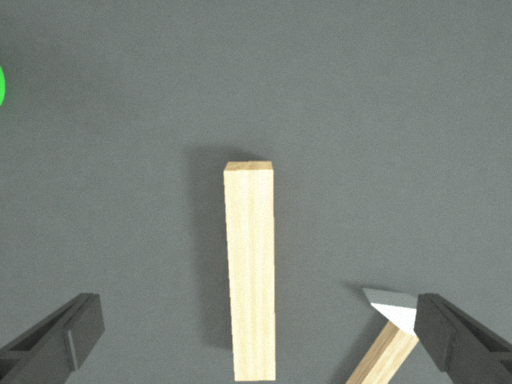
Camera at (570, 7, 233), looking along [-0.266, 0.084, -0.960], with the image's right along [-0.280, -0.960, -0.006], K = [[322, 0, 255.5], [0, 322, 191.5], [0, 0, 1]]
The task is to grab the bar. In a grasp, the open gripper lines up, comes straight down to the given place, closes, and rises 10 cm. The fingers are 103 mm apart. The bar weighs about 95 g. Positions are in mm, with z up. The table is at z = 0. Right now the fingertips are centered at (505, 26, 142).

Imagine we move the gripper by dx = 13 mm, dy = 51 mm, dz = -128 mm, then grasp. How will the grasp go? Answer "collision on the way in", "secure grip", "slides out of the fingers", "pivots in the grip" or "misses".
collision on the way in
